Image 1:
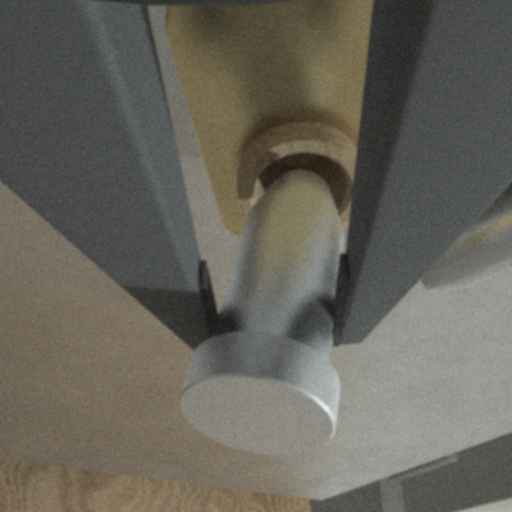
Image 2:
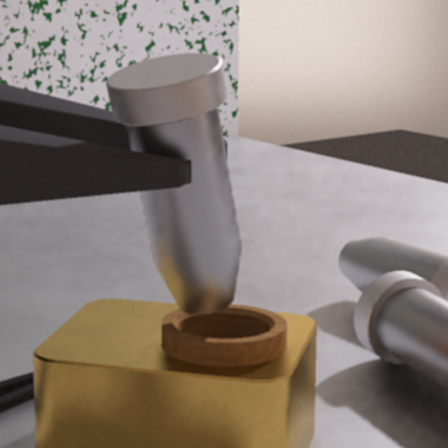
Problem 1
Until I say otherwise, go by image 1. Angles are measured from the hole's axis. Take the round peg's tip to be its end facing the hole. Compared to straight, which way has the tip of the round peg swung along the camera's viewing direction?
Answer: Away from the camera
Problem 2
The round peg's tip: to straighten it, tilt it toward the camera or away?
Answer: Toward, by 8°.
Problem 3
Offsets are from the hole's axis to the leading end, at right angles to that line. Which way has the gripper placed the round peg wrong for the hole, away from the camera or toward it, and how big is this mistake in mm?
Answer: Toward the camera, 5.7 mm.
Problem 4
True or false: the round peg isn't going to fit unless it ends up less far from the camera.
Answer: False
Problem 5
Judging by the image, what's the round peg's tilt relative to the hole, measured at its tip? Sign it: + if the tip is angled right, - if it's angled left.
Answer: 10°
